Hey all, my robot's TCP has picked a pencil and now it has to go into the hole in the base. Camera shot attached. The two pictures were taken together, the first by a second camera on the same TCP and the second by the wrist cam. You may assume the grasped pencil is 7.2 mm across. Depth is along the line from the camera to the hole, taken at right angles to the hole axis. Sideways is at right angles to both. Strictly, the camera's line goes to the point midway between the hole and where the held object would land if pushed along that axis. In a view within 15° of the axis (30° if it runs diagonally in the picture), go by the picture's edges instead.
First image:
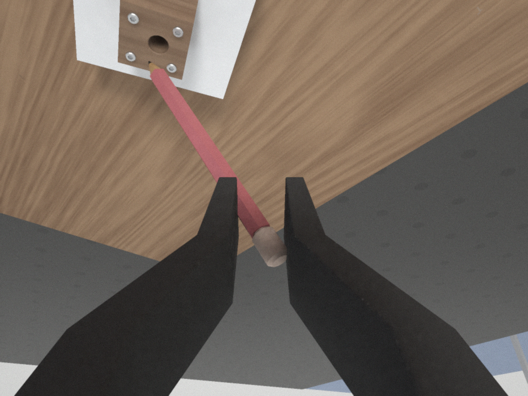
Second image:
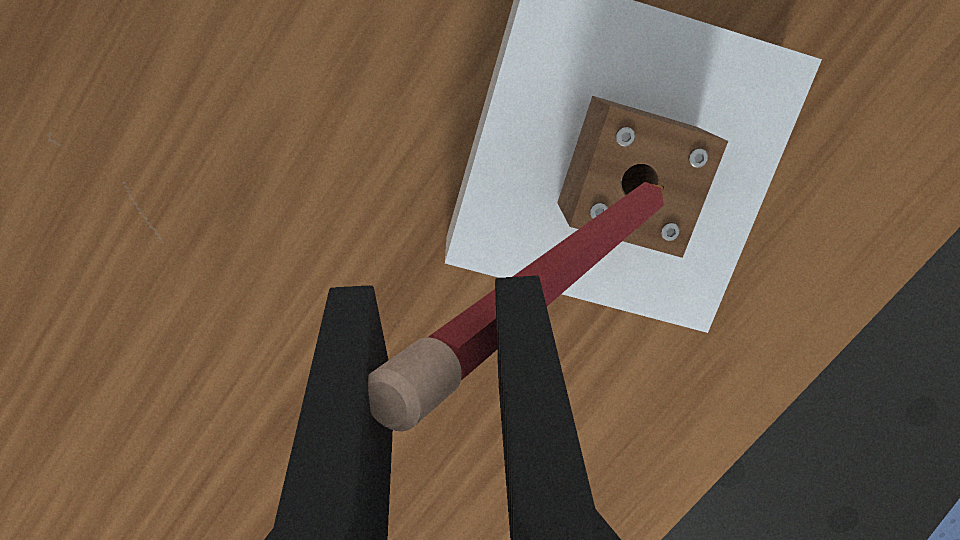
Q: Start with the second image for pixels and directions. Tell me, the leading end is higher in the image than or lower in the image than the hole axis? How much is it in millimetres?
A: Higher, 1.1 mm

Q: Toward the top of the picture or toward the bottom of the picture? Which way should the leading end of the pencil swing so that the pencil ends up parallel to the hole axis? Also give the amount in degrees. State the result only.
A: Down, 1°

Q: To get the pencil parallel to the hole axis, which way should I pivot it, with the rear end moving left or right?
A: Right

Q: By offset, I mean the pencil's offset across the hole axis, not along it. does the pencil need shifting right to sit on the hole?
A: no

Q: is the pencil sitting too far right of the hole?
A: yes

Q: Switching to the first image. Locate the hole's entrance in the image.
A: (158, 45)

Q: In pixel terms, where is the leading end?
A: (149, 61)

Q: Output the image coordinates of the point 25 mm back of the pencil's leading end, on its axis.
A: (171, 95)

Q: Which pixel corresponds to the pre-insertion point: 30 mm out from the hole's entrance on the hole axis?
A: (145, 90)

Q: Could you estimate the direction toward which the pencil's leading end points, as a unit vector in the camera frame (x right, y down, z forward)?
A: [-0.50, -0.71, 0.51]

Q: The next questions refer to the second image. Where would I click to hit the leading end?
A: (662, 187)

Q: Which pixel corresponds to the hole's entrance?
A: (640, 182)

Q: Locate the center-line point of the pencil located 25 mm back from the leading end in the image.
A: (626, 215)

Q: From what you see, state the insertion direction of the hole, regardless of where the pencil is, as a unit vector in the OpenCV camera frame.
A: [-0.02, -0.32, 0.95]

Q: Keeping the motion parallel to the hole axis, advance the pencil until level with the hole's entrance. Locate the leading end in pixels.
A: (650, 177)

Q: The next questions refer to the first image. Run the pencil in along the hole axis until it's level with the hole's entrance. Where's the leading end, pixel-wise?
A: (153, 47)
